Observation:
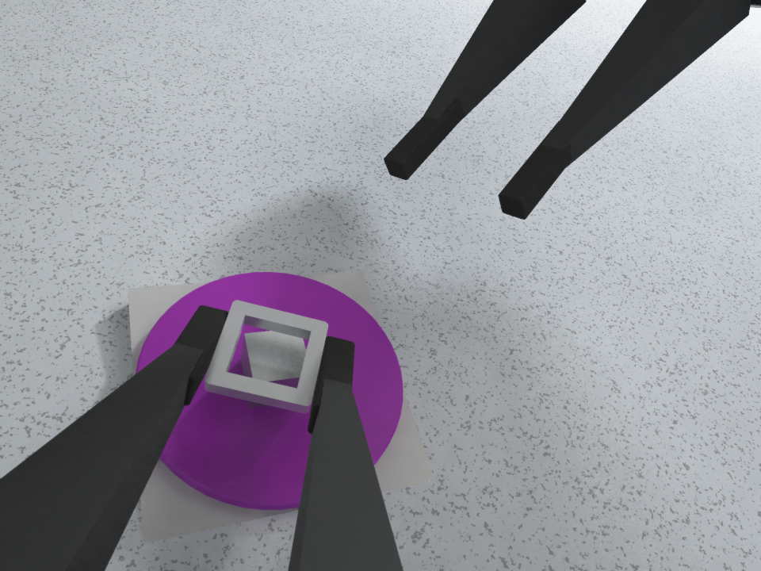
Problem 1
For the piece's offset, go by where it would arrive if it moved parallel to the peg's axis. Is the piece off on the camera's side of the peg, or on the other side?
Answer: the camera's side
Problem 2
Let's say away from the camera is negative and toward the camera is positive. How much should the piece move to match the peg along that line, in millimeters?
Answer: -6.2 mm
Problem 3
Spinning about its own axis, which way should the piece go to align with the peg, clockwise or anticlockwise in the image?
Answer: It should go anticlockwise.
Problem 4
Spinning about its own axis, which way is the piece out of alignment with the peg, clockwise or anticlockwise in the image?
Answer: It's out clockwise.
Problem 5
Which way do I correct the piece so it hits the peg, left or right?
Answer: right
